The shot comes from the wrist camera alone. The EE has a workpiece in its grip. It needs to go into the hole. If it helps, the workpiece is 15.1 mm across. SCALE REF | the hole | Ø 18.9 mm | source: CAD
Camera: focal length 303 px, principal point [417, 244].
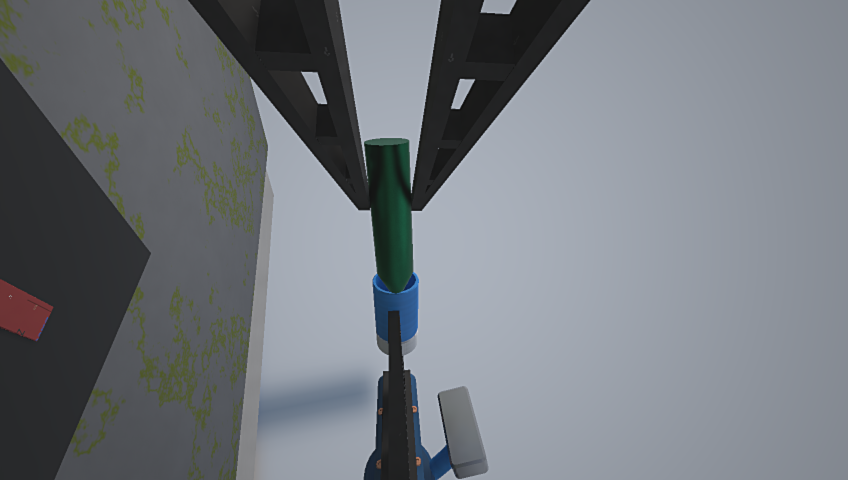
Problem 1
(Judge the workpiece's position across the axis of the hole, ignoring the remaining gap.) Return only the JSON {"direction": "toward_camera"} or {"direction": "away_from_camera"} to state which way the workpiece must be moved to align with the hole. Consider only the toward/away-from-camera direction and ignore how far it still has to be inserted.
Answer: {"direction": "away_from_camera"}
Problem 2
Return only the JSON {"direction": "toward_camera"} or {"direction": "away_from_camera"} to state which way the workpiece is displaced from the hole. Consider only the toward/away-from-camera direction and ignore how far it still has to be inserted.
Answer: {"direction": "toward_camera"}
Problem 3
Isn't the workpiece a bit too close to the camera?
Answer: Yes
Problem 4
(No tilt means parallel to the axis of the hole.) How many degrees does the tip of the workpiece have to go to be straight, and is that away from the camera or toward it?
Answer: 2°, away from the camera
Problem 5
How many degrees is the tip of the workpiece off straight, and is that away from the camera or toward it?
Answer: 2°, toward the camera
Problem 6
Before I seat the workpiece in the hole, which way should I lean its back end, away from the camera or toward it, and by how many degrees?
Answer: Toward the camera, by 2 degrees.
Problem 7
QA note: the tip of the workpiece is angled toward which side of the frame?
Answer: Right
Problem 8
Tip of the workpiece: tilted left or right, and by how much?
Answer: Right by 2°
